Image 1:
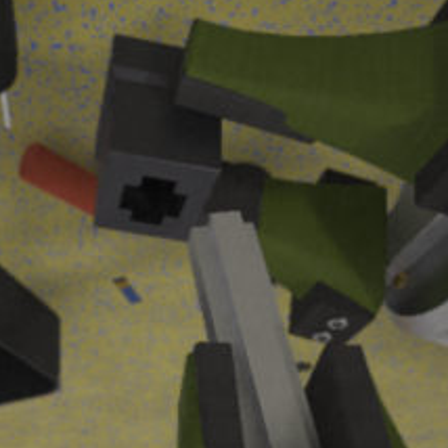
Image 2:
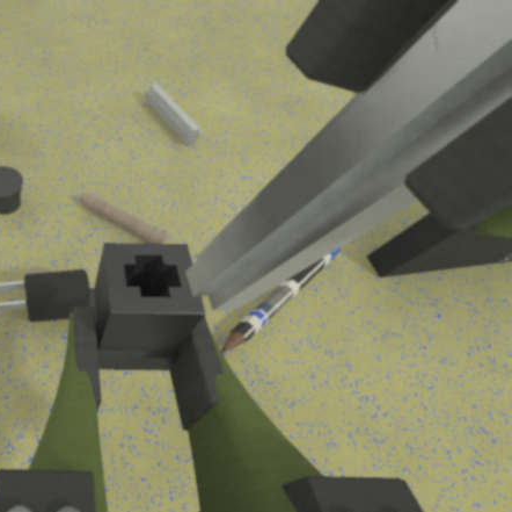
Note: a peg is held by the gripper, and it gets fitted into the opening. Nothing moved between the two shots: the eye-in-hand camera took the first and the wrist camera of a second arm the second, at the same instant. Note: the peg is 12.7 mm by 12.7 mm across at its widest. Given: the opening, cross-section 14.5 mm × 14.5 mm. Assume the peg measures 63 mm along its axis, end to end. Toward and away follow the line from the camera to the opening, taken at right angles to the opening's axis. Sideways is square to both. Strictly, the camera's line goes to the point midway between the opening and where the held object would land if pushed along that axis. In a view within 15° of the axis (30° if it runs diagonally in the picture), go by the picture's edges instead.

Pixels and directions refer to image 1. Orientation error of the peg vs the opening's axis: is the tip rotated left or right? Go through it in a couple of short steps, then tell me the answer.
Tip at (219, 235)
30 mm back along its center line: (251, 357)
If it were straight, that would be at (219, 365)
The difference has a component of 31.3 px right
At about 5.49 px/mm, that's 31.3 / 5.49 = 5.7 mm
Its rear end leans asin(5.7 / 30) = 11° that way, so its tip points left
Answer: left

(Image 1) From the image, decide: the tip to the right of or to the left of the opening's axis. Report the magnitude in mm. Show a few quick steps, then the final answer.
Tip at (219, 235), opening at (152, 202)
Gap along the axis ≈ 13.1 mm
Pushed straight in, it lands at (219, 186)
Its miss has a component of 66.3 px right
Scale that way ≈ 4.56 px/mm
Offset = 66.3 / 4.56 = 14.5 mm
Answer: 14.5 mm right

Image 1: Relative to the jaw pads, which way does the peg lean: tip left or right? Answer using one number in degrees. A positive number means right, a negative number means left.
-8

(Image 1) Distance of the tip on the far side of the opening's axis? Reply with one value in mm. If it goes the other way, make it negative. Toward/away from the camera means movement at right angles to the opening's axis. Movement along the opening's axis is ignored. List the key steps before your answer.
Image 1: tip at (219, 235), opening at (152, 202)
Image 2: tip at (216, 282), opening at (152, 275)
Let g be the gap along the axis, d the offset away from image 1's camera, and s the offset to the right in image 1
s ≈ 14.5 mm
In image 1 it looks 6.2 mm out along the axis: 0.74 g + 0.67 d - 0.05 s = 6.2
In image 2 it looks 3.2 mm out along the axis: 0.69 g - 0.48 d - 0.54 s = 3.2
Solving: g = 13.1 mm, d = -4.1 mm
Answer: -4.1

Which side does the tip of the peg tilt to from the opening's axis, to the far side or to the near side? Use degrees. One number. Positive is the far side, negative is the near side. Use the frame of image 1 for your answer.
4

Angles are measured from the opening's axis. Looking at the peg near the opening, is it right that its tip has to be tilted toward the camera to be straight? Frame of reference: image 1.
Yes

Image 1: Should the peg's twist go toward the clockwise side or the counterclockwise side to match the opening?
clockwise

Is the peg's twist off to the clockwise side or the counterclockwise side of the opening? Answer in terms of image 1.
counterclockwise
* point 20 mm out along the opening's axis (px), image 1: (148, 276)
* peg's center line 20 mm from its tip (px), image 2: (300, 215)
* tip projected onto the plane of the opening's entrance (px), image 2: (191, 316)

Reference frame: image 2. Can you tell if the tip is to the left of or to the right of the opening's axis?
right

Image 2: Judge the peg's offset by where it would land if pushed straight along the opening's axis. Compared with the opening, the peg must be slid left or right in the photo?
Left
